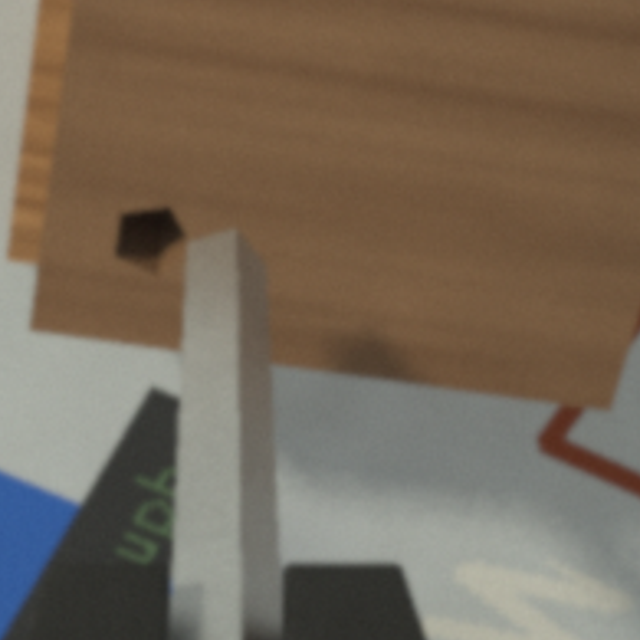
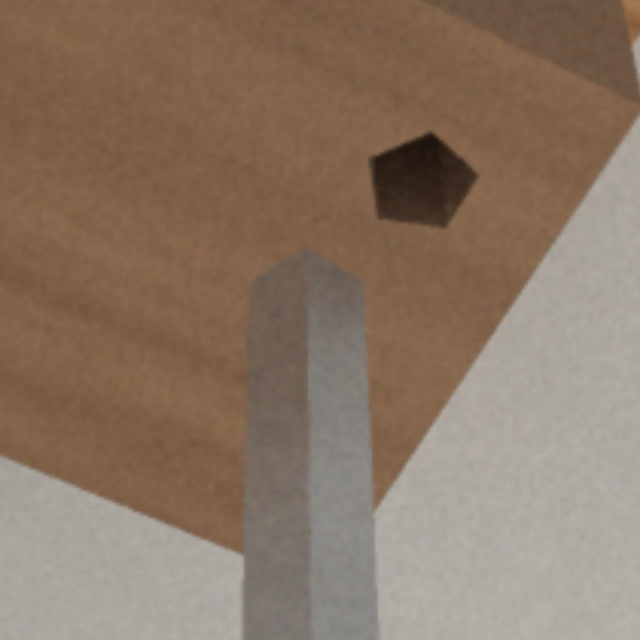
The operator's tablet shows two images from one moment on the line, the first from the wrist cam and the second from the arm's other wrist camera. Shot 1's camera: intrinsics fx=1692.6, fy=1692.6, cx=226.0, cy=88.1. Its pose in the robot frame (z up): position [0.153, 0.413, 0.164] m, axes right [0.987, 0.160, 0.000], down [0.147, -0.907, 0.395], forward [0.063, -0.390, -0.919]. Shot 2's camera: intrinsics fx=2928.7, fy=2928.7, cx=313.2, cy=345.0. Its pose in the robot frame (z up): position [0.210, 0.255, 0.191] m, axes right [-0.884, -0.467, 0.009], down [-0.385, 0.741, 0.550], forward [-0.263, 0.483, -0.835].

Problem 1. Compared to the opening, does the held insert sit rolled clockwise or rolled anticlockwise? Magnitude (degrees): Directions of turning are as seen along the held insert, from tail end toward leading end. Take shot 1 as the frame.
9° anticlockwise
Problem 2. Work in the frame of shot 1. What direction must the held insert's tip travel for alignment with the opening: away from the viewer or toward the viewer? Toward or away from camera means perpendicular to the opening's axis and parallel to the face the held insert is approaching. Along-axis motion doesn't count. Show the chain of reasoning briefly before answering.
Shot 1: leading end at (222, 265), opening at (151, 240)
Shot 2: leading end at (305, 298), opening at (420, 182)
Let g be the gap along the axis, d the offset away from shot 1's camera, and s the offset to the right in shot 1
s ≈ 6.5 mm
In shot 1 it looks 1.7 mm out along the axis: 0.48 g + 0.88 d - 0.04 s = 1.7
In shot 2 it looks 6.6 mm out along the axis: 0.5 g - 0.77 d - 0.39 s = 6.6
Solving: g = 11.8 mm, d = -4.2 mm
So: Away
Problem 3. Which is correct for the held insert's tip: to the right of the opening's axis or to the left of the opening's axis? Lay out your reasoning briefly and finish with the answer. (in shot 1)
Leading end at (222, 265), opening at (151, 240)
Gap along the axis ≈ 11.7 mm
Pushed straight in, it lands at (223, 203)
Its miss has a component of 70.3 px to the right
Scale that way ≈ 10.74 px/mm
Offset = 70.3 / 10.74 = 6.5 mm
So: Right
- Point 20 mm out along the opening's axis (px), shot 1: (141, 355)
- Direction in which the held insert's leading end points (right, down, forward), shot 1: [0.00, -0.39, 0.92]
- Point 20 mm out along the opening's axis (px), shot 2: (433, 350)
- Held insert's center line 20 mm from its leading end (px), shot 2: (308, 486)
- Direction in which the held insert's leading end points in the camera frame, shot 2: [-0.01, -0.55, 0.83]
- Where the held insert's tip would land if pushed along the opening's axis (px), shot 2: (304, 202)
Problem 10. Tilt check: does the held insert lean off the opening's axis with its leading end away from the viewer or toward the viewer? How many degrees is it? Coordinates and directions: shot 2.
0°
